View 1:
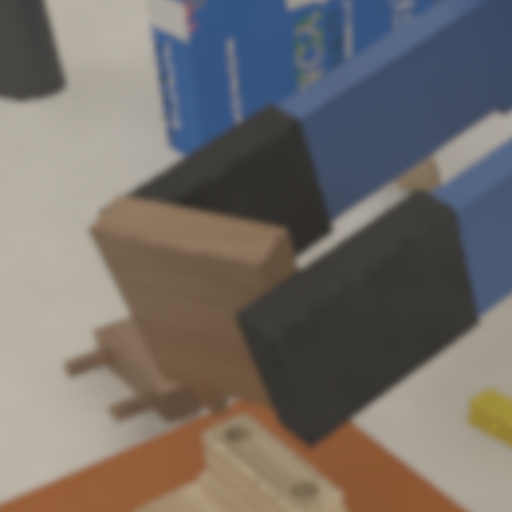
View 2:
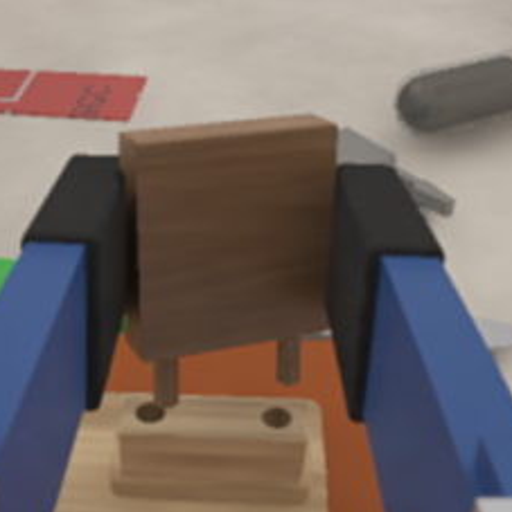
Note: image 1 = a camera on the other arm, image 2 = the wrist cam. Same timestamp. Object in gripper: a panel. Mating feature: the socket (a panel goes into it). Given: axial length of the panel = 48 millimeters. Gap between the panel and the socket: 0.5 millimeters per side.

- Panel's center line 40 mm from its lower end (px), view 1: [200, 266]

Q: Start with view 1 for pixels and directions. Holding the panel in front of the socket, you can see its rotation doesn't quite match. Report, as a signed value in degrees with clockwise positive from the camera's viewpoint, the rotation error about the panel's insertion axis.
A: -23 degrees
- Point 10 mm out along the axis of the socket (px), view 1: [266, 420]

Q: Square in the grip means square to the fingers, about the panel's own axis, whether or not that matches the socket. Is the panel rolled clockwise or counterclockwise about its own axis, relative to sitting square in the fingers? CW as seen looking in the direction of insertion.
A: Counterclockwise

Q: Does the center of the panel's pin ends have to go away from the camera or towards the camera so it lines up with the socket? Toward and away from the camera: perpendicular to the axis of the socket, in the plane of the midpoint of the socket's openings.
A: Towards
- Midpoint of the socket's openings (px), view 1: [270, 461]
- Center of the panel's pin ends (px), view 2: [228, 392]

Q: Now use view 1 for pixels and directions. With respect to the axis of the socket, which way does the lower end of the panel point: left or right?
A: Right

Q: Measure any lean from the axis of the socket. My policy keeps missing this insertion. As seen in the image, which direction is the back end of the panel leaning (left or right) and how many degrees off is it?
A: Left, 12 degrees
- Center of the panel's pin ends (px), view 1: [266, 422]

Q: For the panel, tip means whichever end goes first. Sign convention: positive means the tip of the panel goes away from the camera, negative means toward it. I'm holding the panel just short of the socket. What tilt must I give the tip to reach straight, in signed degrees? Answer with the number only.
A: -10

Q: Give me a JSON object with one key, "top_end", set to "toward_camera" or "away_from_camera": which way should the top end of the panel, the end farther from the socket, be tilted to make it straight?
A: {"top_end": "away_from_camera"}
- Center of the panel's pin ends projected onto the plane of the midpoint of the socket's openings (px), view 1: [269, 452]
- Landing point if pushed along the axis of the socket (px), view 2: [226, 421]
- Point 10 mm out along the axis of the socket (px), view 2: [215, 375]
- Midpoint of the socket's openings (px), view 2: [213, 415]

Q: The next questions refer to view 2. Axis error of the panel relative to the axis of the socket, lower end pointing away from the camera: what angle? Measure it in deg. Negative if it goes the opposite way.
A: -15

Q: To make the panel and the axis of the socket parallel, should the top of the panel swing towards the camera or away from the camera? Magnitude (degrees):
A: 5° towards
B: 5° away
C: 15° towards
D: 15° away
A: C
